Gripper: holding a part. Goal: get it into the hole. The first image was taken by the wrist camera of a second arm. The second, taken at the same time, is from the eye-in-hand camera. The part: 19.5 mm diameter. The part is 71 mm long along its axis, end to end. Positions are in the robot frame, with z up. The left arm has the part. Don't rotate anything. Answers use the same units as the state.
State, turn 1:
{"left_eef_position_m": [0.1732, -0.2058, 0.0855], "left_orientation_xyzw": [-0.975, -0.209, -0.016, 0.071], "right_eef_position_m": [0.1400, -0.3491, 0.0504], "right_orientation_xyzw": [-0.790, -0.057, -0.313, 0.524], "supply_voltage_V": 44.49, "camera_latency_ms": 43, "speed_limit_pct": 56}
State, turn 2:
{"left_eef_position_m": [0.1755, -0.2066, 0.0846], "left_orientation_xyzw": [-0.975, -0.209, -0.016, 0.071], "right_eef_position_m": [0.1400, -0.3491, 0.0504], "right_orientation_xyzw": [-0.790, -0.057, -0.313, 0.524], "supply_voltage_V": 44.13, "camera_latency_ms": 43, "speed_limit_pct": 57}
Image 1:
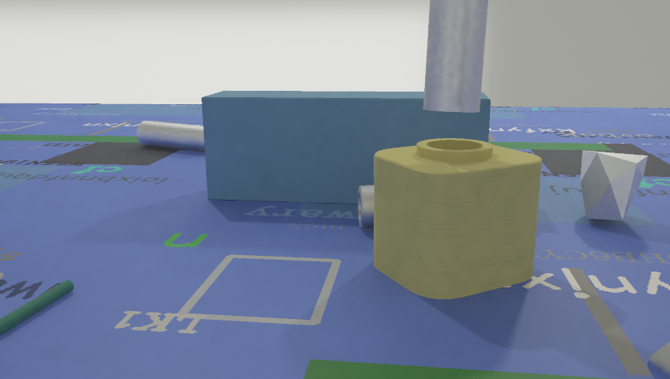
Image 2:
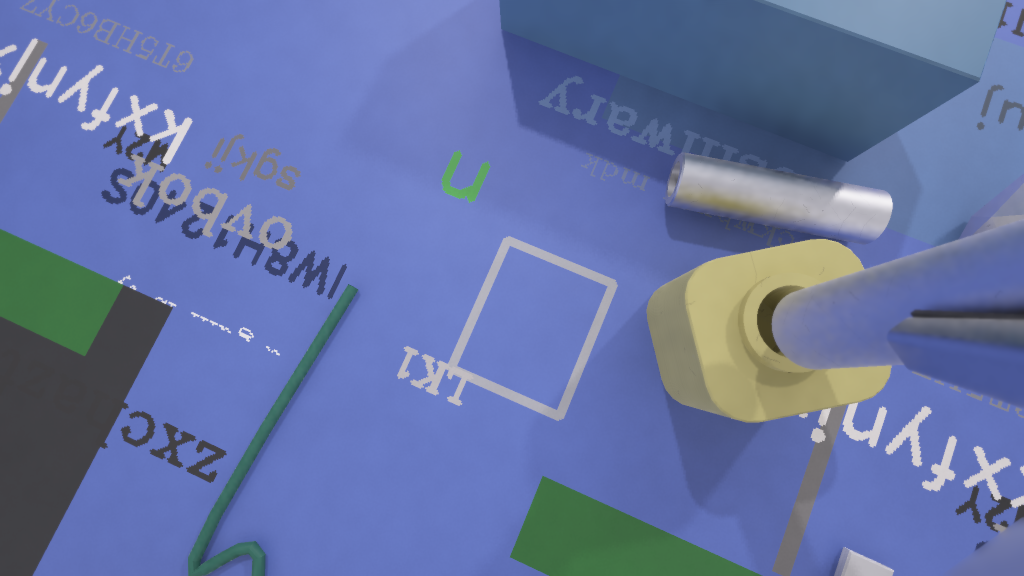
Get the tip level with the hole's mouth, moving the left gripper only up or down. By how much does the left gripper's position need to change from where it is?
[0.0000, 0.0000, -0.0129]
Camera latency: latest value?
43 ms
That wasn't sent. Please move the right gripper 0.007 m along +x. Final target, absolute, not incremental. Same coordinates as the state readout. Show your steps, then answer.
Now at [0.1400, -0.3491, 0.0504]
Move by [0.0070, 0.0000, 0.0000]
x: 0.1400 + 0.0070 = 0.1470
y: -0.3491 + 0.0000 = -0.3491
z: 0.0504 + 0.0000 = 0.0504
Final answer: [0.1470, -0.3491, 0.0504]
